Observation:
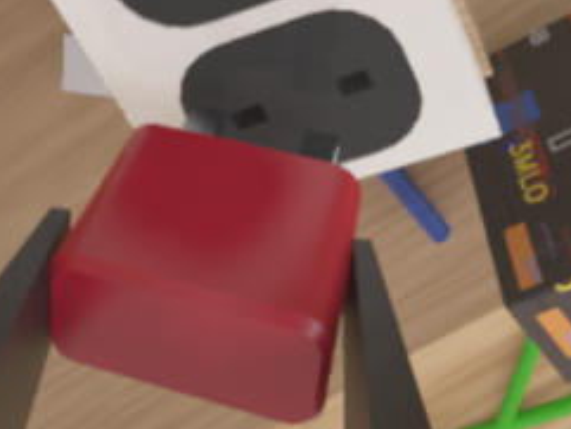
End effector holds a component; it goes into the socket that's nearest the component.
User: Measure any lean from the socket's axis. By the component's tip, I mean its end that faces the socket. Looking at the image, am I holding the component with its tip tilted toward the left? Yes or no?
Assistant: No

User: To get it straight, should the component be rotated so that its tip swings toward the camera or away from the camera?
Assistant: Toward the camera

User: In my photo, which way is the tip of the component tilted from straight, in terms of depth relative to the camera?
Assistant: Away from the camera

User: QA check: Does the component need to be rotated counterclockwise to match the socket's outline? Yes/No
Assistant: Yes

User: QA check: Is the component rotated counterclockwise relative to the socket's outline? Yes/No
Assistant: No

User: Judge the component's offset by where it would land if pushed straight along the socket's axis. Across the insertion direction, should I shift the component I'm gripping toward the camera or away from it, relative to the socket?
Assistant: I should shift it toward the camera.

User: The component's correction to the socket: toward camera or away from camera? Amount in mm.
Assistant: Toward camera, 1.5 mm.

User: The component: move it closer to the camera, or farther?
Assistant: Closer

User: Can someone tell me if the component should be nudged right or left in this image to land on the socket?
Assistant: It should be nudged right.

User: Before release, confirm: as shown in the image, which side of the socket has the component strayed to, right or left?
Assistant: Left
